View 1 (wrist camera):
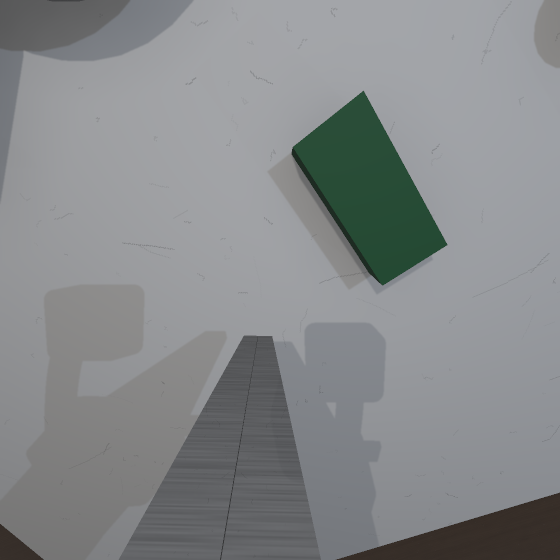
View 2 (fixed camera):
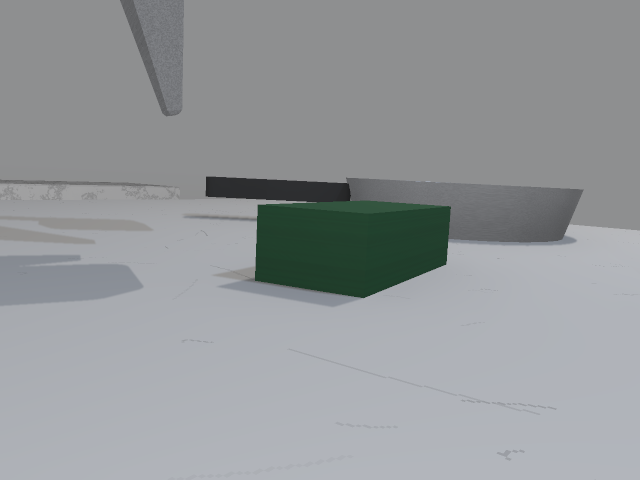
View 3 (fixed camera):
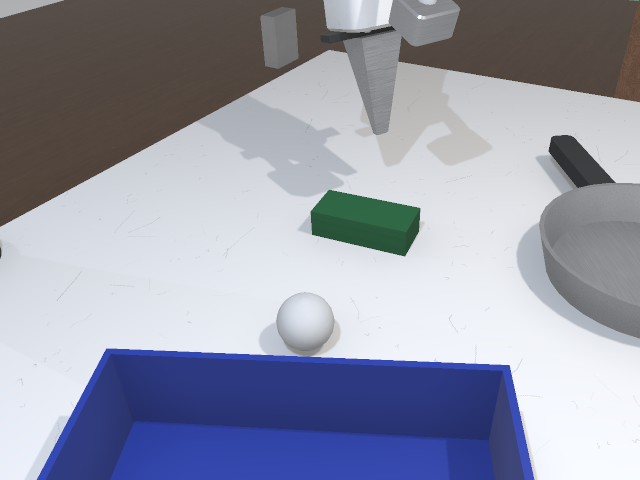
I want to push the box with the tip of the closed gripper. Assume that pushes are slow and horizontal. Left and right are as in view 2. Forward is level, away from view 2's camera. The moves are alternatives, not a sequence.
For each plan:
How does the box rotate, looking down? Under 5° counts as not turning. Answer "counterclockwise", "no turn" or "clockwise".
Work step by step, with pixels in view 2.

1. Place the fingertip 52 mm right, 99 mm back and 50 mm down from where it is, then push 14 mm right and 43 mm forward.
Center of mass: (365, 238)
Path: (284, 304) to (338, 274)
The line of the push goes through the center of mass.
That leaves almost no lever to turn it.
Answer: no turn

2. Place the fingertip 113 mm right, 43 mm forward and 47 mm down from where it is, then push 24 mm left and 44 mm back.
Center of mass: (365, 238)
Path: (430, 236) to (392, 245)
The line of the push goes through the center of mass.
That leaves almost no lever to turn it.
Answer: no turn

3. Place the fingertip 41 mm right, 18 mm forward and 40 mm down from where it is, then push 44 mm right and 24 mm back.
Center of mass: (365, 238)
Path: (276, 218) to (383, 228)
Looking along the push, its line passes 20 mm left of the center of mass.
Pushing on the left turns it clockwise.
Answer: clockwise

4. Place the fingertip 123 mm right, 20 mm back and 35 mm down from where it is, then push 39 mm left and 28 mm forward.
Center of mass: (365, 238)
Path: (493, 222) to (378, 212)
Looking along the push, its line passes 30 mm right of the center of mass.
Pushing on the right turns it counterclockwise.
Answer: counterclockwise

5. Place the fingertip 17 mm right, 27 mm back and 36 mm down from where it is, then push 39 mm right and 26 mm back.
Center of mass: (365, 238)
Path: (197, 214) to (305, 225)
Looking along the push, its line passes 35 mm right of the center of mass.
Pushing on the right turns it counterclockwise.
Answer: counterclockwise

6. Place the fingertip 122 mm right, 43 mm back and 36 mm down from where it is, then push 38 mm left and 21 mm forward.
Center of mass: (365, 238)
Path: (509, 231) to (384, 220)
Looking along the push, its line passes 5 mm right of the center of mass.
Pushing on the right turns it counterclockwise.
Answer: counterclockwise

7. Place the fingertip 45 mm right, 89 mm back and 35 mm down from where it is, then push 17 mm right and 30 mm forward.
Center of mass: (365, 238)
Path: (260, 230) to (327, 223)
Looking along the push, its line passes 4 mm right of the center of mass.
That leaves almost no lever to turn it.
Answer: no turn

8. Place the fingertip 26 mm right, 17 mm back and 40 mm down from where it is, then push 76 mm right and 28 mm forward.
Center of mass: (365, 238)
Path: (229, 223) to (420, 226)
Looking along the push, its line passes 24 mm left of the center of mass.
Pushing on the left turns it clockwise.
Answer: clockwise
